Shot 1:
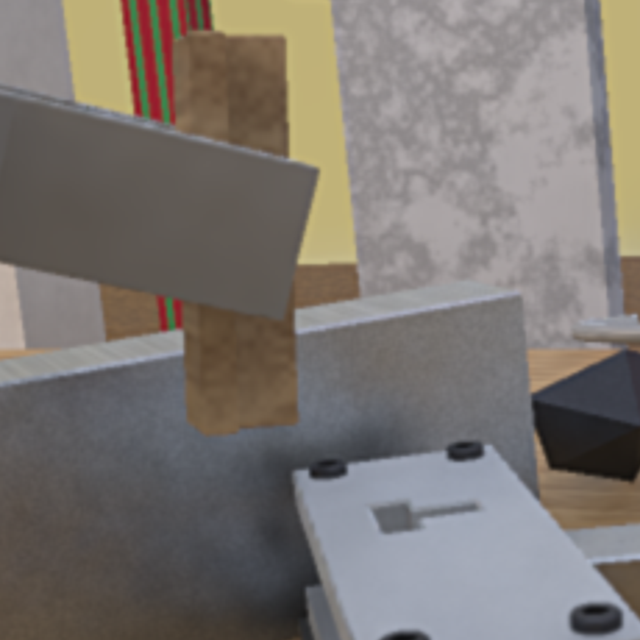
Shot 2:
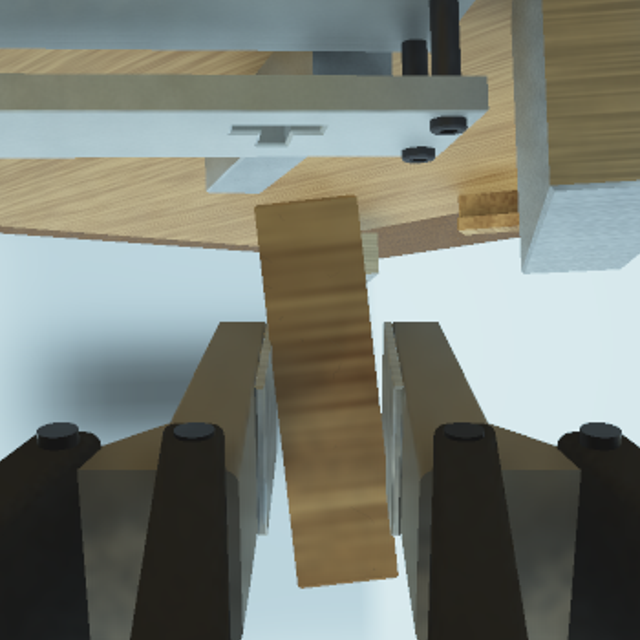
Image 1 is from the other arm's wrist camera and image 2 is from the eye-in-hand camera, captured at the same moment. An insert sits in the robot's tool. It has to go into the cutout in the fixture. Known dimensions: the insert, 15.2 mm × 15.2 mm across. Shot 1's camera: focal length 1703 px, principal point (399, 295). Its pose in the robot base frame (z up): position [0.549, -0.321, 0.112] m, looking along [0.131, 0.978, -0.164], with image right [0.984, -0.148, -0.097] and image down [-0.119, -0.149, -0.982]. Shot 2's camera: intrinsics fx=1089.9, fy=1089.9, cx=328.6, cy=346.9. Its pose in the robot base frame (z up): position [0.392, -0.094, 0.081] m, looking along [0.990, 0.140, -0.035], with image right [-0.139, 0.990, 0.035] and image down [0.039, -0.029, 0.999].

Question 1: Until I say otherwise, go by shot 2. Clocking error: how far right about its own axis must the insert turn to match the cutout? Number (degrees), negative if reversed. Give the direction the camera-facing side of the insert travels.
8

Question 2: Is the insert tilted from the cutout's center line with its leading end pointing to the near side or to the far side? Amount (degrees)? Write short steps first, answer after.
If it were straight, the insert would be seen about 80° from end-on
It's seen about 86° from end-on
Its rear end leans 86 - 80 = 6° to the far side, so its leading end points to the near side
So: near side, 6 deg

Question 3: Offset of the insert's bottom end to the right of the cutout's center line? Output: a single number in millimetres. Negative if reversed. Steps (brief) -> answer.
Leading end at (305, 203), cutout at (275, 137)
Gap along the axis ≈ 16.2 mm
Pushed straight in, it lands at (302, 98)
Its miss has a component of 28.3 px right
Scale that way ≈ 6.04 px/mm
Offset = 28.3 / 6.04 = 4.7 mm
So: 4.7

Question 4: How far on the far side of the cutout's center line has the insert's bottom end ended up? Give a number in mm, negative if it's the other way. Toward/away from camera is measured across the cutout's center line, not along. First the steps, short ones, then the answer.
Shot 2: leading end at (305, 203), cutout at (275, 137)
Shot 1: leading end at (245, 426), cutout at (427, 511)
Let g be the gap along the axis, d the offset away from shot 2's camera, and s the offset to the right in shot 2
s ≈ 4.7 mm
In shot 2 it looks 10.1 mm out along the axis: 0.97 g + 0.22 d = 10.1
In shot 1 it looks -25.7 mm across the axis (right is positive): 0.97 d - 0.24 s = -25.7
Solving: g = 16.2 mm, d = -25.3 mm
So: -25.3

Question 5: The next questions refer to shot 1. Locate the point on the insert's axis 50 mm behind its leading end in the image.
(233, 88)

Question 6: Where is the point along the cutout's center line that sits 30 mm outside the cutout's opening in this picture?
(408, 316)

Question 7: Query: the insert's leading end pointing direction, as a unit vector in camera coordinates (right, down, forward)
[0.03, 1.00, 0.07]

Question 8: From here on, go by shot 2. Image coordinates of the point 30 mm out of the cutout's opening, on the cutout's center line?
(280, 305)

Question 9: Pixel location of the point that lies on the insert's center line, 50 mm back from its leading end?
(341, 523)

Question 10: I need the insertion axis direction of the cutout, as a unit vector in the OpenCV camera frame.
[-0.03, -1.00, 0.03]

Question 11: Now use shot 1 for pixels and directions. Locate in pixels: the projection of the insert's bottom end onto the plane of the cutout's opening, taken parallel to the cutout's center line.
(257, 531)
